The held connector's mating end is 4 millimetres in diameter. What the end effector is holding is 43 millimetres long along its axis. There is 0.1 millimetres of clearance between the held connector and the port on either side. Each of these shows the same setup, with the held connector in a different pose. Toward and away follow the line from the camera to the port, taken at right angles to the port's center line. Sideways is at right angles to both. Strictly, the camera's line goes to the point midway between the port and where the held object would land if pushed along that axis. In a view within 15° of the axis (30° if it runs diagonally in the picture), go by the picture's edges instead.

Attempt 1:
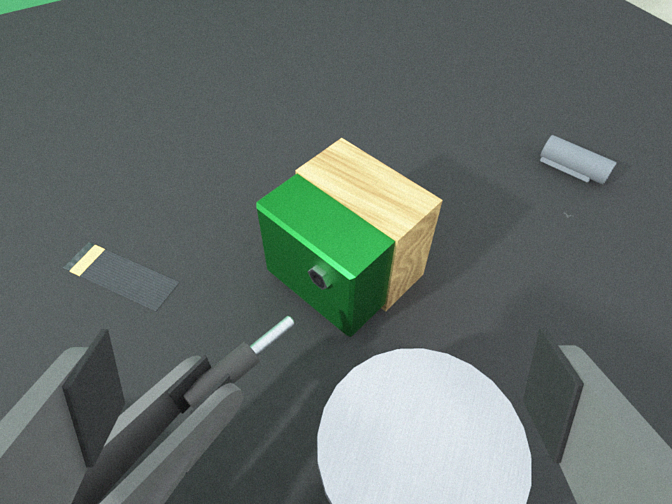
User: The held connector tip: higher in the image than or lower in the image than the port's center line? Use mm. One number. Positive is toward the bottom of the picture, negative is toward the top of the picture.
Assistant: 5

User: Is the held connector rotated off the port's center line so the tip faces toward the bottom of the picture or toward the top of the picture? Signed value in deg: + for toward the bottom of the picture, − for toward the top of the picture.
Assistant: 2

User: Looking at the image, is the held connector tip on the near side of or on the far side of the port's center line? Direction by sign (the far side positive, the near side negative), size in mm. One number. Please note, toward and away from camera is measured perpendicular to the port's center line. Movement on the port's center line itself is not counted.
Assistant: -4
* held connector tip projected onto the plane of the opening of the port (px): (329, 286)
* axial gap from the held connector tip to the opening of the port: 19 mm

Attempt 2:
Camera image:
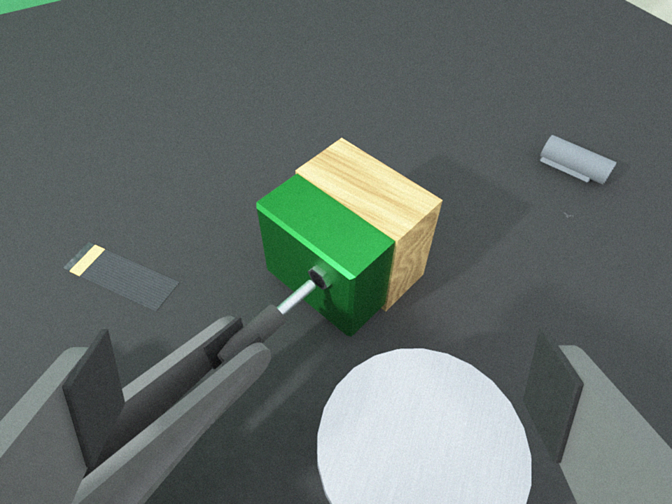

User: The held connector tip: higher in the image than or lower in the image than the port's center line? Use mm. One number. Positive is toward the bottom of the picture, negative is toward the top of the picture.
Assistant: 0

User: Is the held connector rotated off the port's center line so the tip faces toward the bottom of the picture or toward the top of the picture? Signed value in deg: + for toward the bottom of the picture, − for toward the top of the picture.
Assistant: 0

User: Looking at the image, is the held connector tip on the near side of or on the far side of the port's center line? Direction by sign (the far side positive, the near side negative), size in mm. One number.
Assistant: 0
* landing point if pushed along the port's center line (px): (317, 279)
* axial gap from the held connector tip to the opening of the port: 2 mm

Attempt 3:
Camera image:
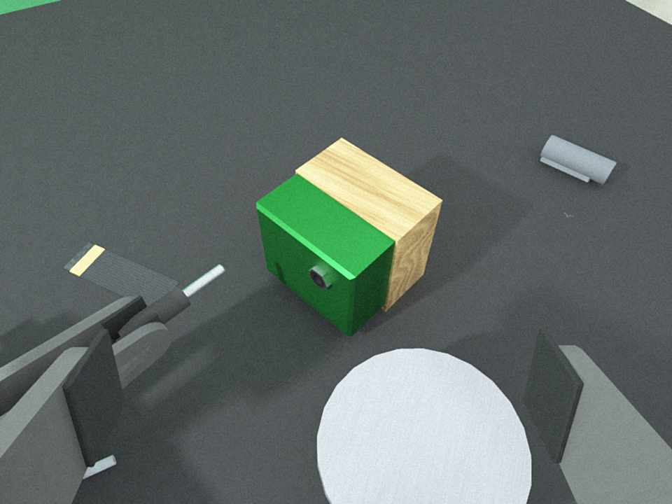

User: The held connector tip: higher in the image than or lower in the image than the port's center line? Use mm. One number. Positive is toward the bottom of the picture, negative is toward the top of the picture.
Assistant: -26

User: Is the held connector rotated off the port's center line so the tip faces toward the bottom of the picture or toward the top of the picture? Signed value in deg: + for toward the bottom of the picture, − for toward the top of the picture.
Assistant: 2

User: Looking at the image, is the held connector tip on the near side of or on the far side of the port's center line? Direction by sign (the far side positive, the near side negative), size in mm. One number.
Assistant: 16
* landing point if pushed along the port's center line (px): (263, 237)
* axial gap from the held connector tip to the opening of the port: 21 mm
